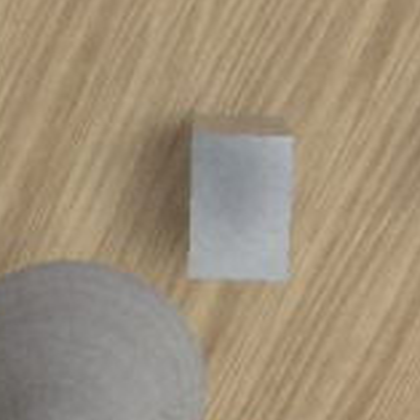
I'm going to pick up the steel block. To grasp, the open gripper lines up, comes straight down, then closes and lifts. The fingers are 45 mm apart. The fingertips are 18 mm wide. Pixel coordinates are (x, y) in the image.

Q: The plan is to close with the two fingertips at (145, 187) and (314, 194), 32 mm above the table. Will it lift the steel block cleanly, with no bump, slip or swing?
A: Yes
